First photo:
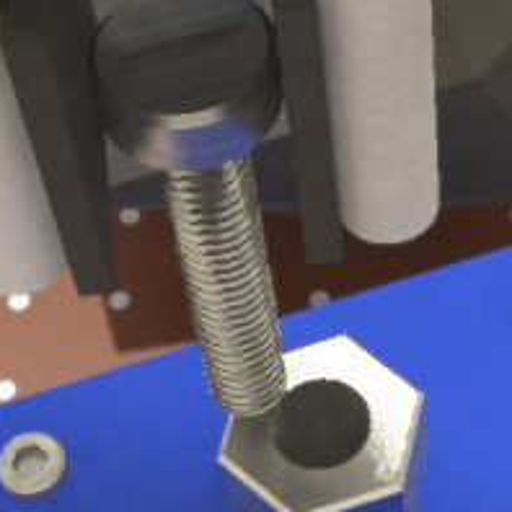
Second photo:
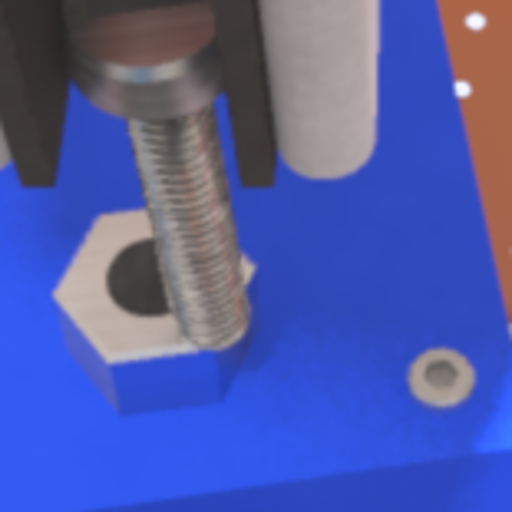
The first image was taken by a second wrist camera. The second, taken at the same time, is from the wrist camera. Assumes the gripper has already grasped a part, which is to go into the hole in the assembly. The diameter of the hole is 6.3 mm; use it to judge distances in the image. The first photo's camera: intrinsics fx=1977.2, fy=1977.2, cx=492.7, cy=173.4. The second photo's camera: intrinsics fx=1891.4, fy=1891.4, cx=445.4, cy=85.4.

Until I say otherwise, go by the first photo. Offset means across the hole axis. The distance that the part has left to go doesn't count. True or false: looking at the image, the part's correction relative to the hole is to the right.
True
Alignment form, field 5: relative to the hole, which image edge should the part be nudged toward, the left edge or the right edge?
Right edge
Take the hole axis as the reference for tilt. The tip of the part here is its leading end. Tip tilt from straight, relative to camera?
2° toward the camera.
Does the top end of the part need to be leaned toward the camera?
Yes
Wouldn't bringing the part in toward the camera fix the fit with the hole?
Yes
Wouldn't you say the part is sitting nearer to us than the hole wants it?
No
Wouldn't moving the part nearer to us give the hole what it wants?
Yes
